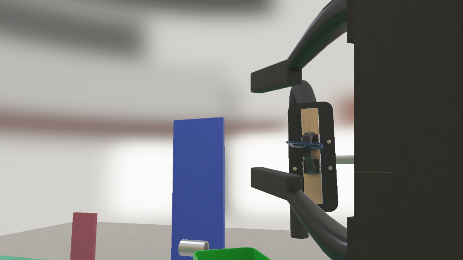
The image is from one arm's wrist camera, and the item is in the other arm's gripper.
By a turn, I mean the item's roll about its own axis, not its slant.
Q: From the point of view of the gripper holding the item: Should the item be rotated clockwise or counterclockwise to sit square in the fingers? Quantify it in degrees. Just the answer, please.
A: Clockwise, 6 degrees
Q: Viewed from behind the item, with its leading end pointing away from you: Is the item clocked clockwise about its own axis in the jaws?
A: No
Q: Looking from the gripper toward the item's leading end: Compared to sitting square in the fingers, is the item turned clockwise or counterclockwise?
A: Counterclockwise
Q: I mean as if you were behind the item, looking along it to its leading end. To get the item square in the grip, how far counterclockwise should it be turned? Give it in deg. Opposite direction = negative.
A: -6
